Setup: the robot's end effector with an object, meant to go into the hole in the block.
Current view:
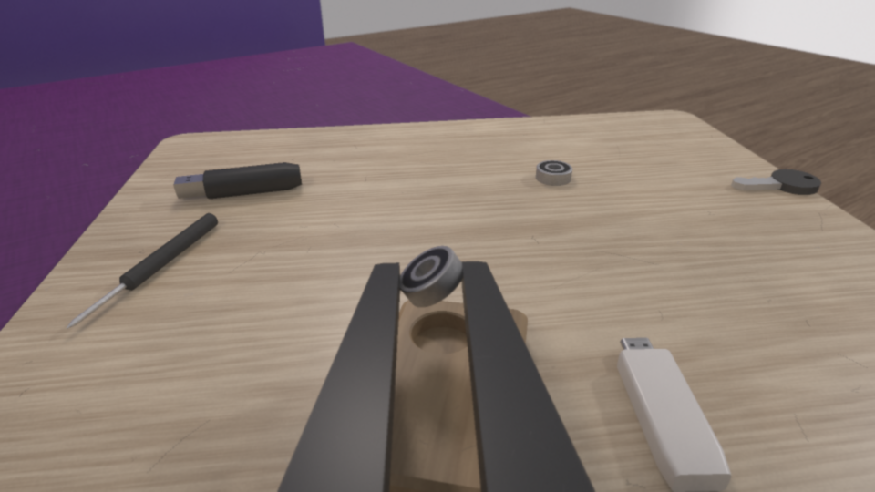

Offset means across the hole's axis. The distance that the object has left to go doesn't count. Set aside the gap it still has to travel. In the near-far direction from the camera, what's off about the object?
It's too near the camera.
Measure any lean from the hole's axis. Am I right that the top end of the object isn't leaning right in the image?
Yes
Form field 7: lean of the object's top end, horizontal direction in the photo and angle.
Left, 32°
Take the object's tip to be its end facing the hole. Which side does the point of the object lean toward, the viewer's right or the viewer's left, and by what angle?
The viewer's right, 32°
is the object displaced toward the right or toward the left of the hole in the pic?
toward the left
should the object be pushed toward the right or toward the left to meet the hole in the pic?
toward the right
